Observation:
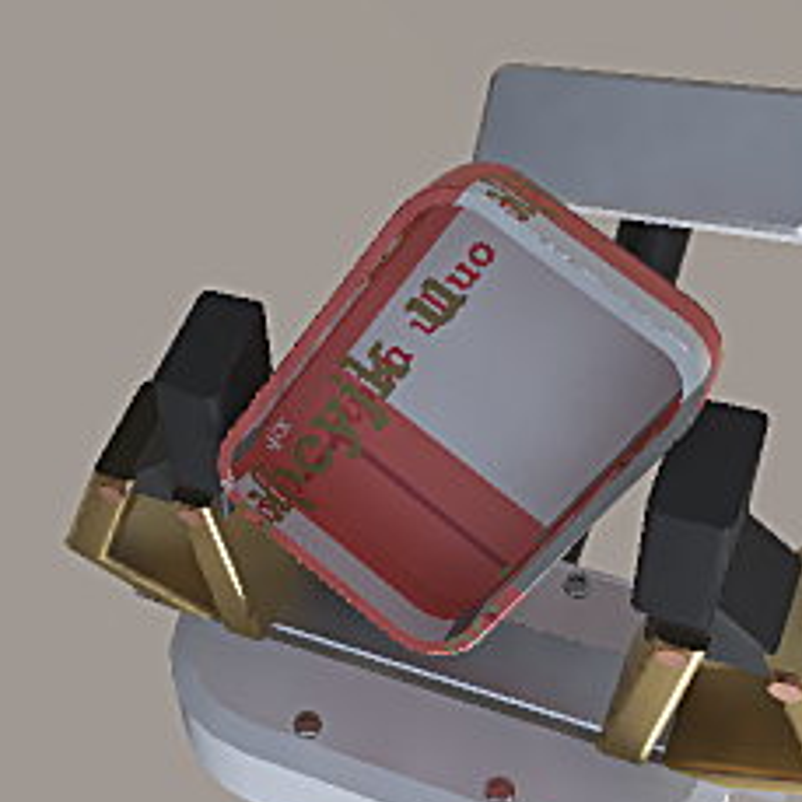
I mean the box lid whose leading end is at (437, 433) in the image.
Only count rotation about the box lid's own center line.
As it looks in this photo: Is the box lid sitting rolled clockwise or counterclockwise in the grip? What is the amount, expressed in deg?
27.3° clockwise

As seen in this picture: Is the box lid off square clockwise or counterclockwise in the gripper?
clockwise
